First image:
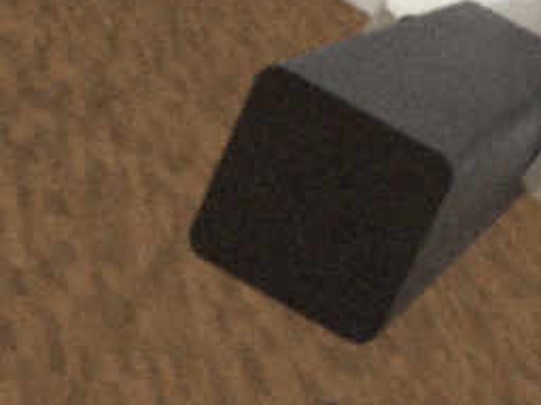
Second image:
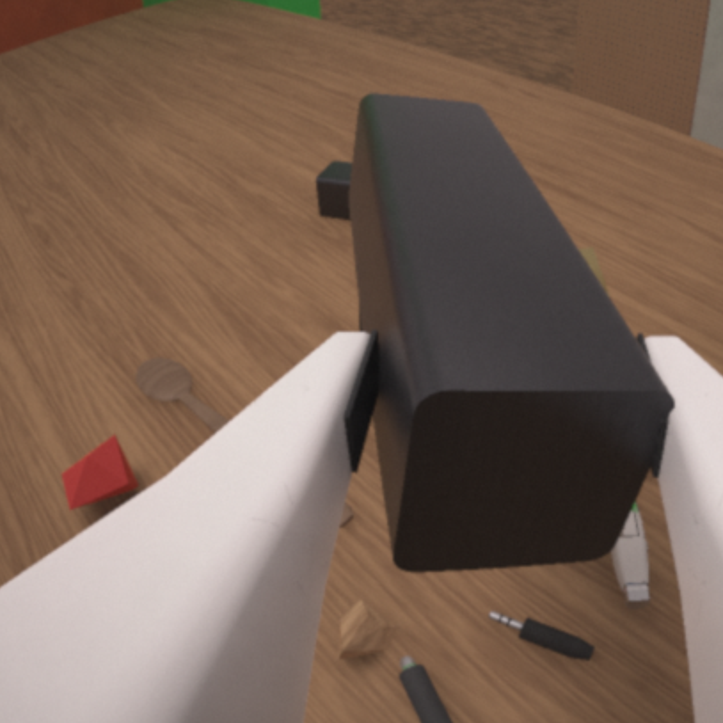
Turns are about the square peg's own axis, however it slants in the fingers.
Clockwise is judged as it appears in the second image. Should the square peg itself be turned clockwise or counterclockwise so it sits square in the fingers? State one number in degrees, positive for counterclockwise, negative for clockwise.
10
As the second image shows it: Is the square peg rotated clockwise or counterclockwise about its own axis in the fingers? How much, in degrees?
clockwise, 10 degrees
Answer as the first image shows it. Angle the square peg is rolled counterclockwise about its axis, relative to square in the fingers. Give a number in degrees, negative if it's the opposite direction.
10
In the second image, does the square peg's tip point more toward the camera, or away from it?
away
